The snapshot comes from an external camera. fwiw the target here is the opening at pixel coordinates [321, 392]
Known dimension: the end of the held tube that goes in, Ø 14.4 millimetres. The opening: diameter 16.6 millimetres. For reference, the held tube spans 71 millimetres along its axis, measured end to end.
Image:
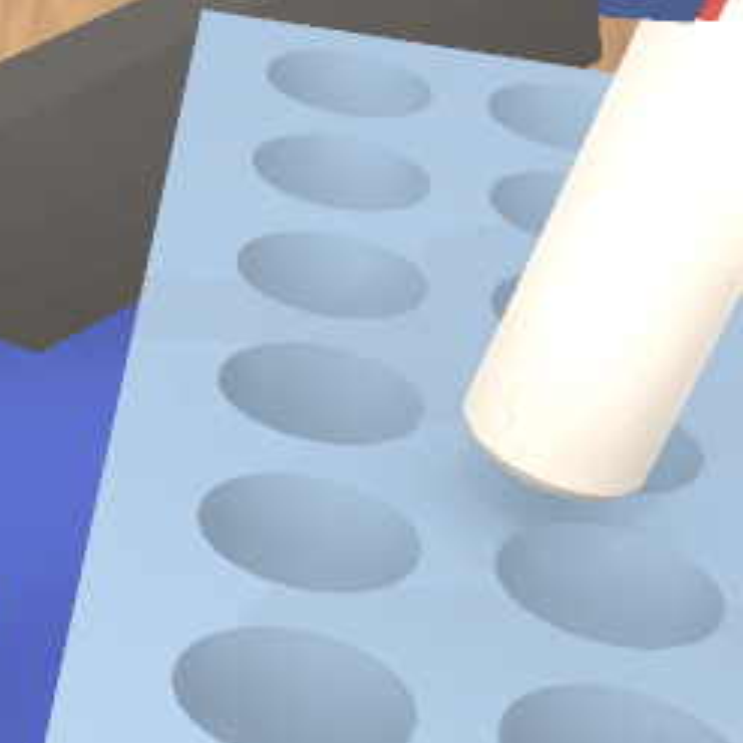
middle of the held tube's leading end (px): (549, 449)
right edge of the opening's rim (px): (424, 414)
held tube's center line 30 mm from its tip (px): (720, 99)
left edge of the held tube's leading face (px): (467, 417)
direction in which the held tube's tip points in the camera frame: [-0.26, 0.81, 0.53]
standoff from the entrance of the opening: 4.7 mm
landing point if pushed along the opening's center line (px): (536, 502)
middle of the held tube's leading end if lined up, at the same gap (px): (332, 341)
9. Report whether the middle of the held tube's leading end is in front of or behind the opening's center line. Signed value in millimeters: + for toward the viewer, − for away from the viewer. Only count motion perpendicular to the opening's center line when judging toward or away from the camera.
10.0
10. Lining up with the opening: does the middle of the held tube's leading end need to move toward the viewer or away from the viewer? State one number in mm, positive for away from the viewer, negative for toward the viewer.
10.0
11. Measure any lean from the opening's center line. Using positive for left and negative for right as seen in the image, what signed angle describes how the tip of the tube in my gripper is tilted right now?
10°
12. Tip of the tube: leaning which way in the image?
Left
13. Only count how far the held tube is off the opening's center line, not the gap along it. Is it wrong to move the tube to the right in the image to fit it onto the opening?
Yes
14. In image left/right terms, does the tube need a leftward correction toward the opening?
Yes
